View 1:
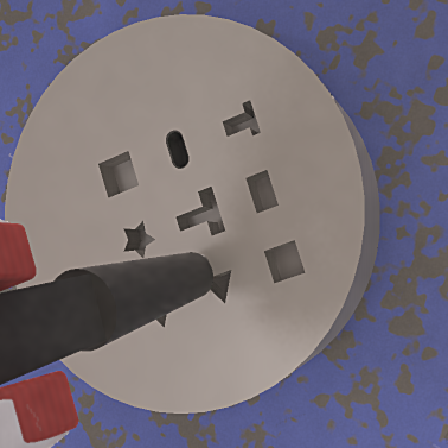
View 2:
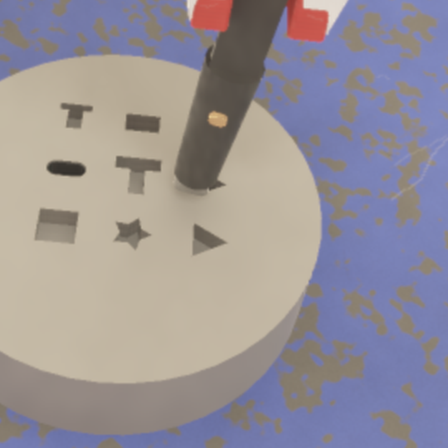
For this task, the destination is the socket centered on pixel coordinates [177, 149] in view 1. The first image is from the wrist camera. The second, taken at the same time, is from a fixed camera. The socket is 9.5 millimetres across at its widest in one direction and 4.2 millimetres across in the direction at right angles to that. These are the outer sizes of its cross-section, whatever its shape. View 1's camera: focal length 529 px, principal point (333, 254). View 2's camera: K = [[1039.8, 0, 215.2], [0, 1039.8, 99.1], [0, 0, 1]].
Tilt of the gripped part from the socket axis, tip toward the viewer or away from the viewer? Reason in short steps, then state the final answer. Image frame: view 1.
Tip at (203, 271)
50 mm back along its center line: (68, 314)
If it were straight, that would be at (58, 281)
The difference has a component of 13.2 px toward the viewer
At about 5.34 px/mm, that's 13.2 / 5.34 = 2.5 mm
Its back end leans asin(2.5 / 50) = 3° that way, so its tip points away from the viewer
=> away

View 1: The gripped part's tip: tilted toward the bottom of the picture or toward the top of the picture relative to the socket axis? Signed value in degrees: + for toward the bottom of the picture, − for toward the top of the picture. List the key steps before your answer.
Tip at (203, 271)
50 mm back along its center line: (68, 314)
If it were straight, that would be at (58, 281)
The difference has a component of 30.2 px toward the bottom of the picture
At about 6.16 px/mm, that's 30.2 / 6.16 = 4.9 mm
Its back end leans asin(4.9 / 50) = 6° that way, so its tip points toward the top of the picture
=> -6

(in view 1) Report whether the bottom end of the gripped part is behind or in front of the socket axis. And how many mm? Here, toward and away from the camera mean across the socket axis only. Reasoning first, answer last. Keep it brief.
View 1: tip at (203, 271), socket at (177, 149)
View 2: tip at (190, 187), socket at (66, 168)
Let g be the gap along the axis, d the offset away from view 1's camera, and s the offset downward in view 1
s ≈ 29.7 mm
In view 1 it looks -15.4 mm out along the axis: 0.52 g + 0.84 d - 0.17 s = -15.4
In view 2 it looks -4.2 mm out along the axis: 0.63 g - 0.64 d - 0.44 s = -4.2
Solving: g = 1.0 mm, d = -12.9 mm
=> in front, 12.9 mm

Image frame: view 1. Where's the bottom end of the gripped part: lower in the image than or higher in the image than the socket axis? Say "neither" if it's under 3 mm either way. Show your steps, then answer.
Tip at (203, 271), socket at (177, 149)
Gap along the axis ≈ 0.6 mm
Pushed straight in, it lands at (205, 271)
Its miss has a component of 116.2 px toward the bottom of the picture
Scale that way ≈ 3.91 px/mm
Offset = 116.2 / 3.91 = 29.7 mm
=> lower

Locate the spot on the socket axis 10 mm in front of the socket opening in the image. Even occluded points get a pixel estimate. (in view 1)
(155, 141)

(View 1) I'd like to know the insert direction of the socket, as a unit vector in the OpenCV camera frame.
[0.23, 0.00, 0.97]

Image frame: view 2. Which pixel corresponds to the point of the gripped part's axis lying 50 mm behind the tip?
(238, 53)

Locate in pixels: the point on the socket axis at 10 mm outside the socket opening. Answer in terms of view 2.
(67, 143)

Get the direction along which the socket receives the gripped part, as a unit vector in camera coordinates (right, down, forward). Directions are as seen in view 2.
[-0.12, 0.68, 0.72]

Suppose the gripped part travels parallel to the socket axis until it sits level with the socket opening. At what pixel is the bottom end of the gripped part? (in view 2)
(190, 189)

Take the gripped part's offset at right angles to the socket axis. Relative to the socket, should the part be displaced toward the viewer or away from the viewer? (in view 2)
Away from the viewer
